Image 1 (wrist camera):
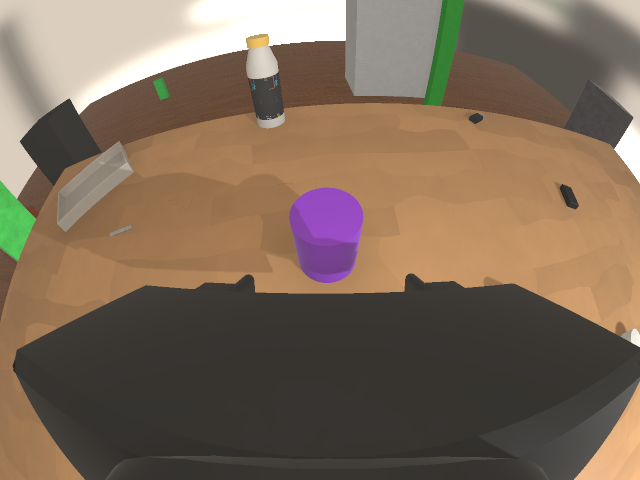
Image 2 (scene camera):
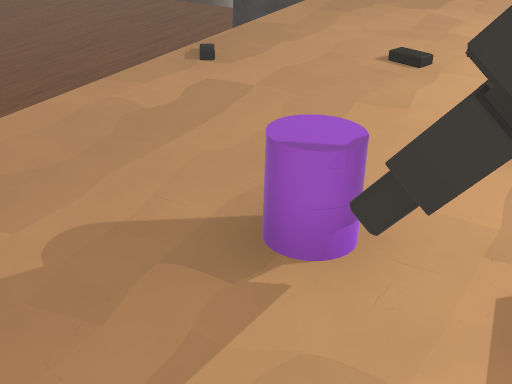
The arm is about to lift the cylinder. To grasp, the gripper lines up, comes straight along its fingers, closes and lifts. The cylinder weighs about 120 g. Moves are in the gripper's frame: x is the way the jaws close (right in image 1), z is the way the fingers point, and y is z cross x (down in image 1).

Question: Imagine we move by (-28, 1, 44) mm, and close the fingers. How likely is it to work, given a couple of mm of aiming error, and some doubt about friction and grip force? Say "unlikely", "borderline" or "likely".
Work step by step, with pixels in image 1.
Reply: Open fingertips: (238, 271) and (356, 272)
Their height above the table: 14 mm
Way in: clear.
The fingers overlap it by 16 mm from their tips.
They only catch its edge, so the first finger pushes it aside.
Answer: unlikely

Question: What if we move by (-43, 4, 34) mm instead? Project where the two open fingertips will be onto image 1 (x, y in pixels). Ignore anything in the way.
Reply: (219, 276) and (338, 278)

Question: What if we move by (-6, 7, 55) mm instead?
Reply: (266, 275) and (379, 275)

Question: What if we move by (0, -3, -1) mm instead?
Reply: (254, 283) and (404, 282)

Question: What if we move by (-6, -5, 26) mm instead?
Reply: (257, 270) and (387, 270)

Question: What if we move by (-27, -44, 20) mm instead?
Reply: (225, 220) and (361, 218)

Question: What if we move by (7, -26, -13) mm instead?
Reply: (258, 252) and (422, 251)

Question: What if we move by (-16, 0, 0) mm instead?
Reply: (234, 286) and (381, 287)

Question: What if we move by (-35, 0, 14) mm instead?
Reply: (217, 279) and (350, 281)
